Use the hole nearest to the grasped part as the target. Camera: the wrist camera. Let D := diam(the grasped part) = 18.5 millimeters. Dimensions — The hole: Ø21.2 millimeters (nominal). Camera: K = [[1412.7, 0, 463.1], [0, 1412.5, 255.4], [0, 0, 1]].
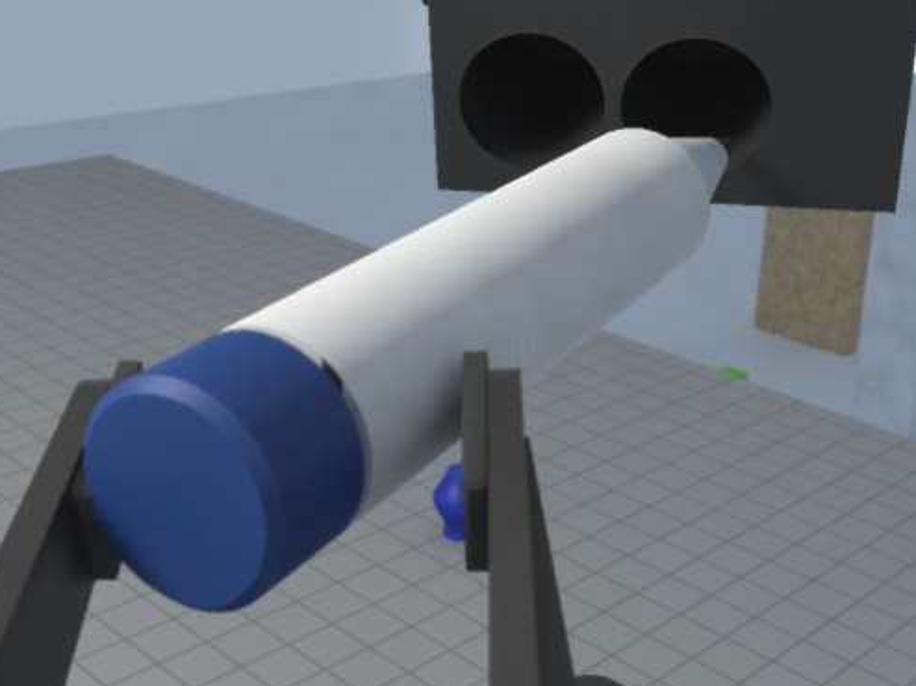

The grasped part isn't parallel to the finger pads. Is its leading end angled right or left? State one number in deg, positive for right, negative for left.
28
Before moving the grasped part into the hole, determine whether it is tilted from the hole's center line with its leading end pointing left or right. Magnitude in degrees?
19° right
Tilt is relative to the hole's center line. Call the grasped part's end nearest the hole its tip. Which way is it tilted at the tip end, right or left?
right
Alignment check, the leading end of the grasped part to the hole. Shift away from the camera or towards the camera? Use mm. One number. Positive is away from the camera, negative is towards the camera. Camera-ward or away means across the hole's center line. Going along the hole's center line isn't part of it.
-4.9
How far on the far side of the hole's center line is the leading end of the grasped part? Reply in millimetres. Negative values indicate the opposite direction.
4.9
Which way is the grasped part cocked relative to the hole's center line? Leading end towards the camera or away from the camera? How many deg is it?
11° away
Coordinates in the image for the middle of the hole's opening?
(695, 109)
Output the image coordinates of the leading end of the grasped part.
(728, 144)
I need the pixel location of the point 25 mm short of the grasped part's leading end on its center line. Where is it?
(663, 186)
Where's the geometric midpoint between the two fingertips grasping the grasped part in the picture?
(307, 396)
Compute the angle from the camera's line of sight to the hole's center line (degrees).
24
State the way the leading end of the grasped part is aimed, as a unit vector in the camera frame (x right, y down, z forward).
[0.48, -0.28, 0.83]
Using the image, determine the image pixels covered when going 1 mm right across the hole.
7.2
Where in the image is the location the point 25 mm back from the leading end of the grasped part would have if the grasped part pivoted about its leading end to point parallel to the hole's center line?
(723, 229)
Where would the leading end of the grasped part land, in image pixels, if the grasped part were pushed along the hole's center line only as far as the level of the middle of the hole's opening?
(728, 143)
